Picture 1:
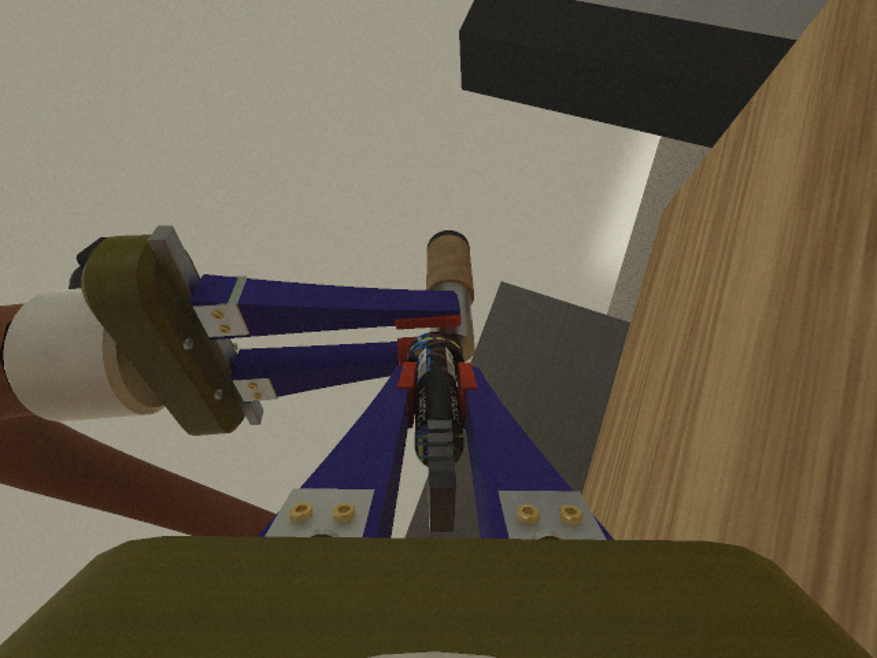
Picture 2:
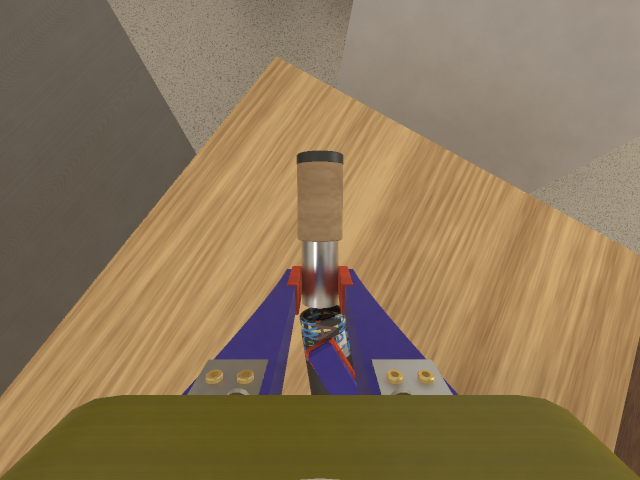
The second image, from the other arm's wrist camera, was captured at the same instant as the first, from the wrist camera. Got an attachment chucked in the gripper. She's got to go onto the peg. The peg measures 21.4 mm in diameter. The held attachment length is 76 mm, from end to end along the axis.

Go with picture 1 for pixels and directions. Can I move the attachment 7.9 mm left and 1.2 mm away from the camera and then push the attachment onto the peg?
Not yet. That move goes the wrong way. Tilt the attachment's tail end 2° left and 9° away from the camera, pivoting on its leading end. Move the attachment 7.9 mm right and 1.2 mm away from the camera. Then guide it straight on.
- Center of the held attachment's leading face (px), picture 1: [435, 354]
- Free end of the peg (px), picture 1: [452, 349]
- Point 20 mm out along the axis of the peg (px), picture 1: [453, 384]
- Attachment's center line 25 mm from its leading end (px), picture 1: [436, 392]
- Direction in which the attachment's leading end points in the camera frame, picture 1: [-0.04, -0.58, 0.82]
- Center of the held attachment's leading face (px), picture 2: [321, 312]
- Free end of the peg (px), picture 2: [319, 302]
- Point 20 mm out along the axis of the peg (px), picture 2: [319, 334]
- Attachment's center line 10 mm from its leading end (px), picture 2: [324, 329]
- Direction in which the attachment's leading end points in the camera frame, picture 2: [-0.16, -0.98, -0.14]
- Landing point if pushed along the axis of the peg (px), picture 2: [321, 306]
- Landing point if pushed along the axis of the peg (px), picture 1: [435, 348]
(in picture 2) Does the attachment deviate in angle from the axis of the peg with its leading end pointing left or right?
Left
